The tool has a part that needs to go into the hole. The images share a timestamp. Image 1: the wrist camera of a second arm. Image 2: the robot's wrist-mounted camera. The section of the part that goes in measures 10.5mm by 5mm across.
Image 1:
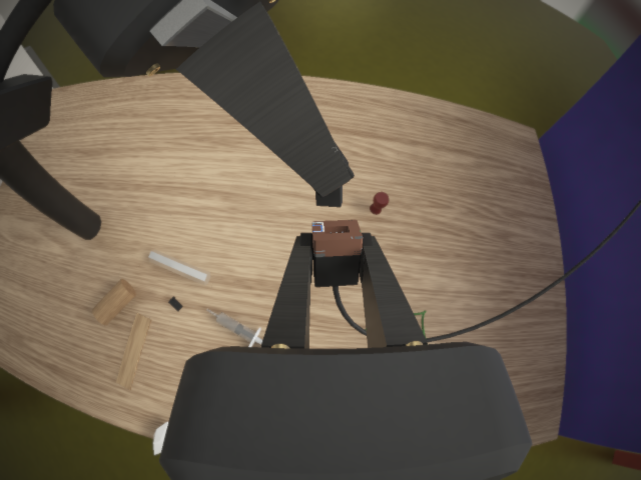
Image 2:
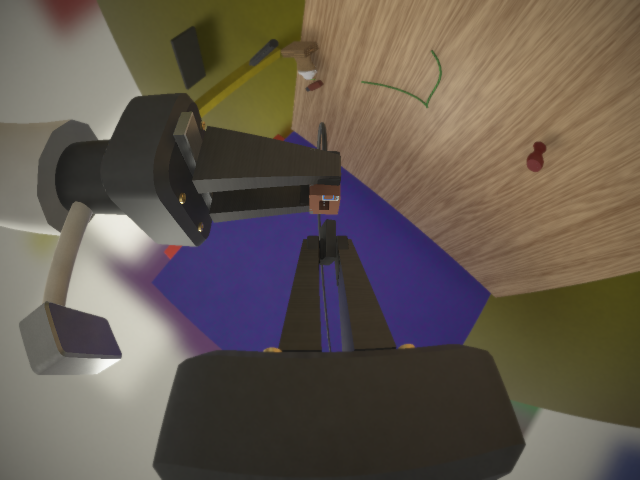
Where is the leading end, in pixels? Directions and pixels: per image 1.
(329,204)
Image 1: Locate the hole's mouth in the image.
(336,229)
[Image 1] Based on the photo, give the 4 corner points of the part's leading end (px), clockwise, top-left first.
(318,200), (342,202), (341,207), (315,206)
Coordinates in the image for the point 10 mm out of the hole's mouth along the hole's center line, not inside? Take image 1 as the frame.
(337,209)
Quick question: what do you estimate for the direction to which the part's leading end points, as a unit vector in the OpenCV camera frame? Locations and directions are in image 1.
[0.04, 0.81, 0.58]
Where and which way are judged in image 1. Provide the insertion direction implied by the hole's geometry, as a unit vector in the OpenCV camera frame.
[0.00, 0.81, 0.58]
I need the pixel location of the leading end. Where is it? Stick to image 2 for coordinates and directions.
(327,224)
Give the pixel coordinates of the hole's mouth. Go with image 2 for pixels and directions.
(324,205)
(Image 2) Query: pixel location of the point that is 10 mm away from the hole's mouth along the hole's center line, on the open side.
(324,223)
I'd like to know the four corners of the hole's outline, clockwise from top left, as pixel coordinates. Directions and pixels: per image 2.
(319,200), (330,200), (329,210), (318,209)
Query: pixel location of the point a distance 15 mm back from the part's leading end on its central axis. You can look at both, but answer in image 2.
(327,253)
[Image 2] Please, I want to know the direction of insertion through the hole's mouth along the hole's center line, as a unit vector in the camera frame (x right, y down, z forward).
[0.02, -0.93, 0.36]
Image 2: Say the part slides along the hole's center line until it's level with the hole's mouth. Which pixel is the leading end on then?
(328,202)
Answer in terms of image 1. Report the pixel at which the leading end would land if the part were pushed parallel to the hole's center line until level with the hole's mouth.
(329,227)
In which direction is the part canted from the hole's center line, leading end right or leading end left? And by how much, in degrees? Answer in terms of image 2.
0.0°
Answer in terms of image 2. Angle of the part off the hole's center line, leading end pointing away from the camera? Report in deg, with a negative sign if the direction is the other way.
2.5
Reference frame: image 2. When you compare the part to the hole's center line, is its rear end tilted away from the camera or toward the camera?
toward
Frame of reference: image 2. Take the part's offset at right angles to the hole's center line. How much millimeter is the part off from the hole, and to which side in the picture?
2 mm to the right
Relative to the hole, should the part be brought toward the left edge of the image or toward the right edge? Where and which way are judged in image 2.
It should be brought toward the left edge.
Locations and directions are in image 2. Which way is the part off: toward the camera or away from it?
Toward the camera, 3 mm.
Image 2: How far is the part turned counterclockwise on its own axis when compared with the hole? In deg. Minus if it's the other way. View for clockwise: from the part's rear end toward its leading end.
-15.5
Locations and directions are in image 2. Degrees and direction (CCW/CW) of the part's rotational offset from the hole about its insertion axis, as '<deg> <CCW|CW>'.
15.5 CW
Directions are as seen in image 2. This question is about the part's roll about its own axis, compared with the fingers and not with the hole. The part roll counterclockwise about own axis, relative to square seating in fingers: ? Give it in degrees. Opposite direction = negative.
-15.5
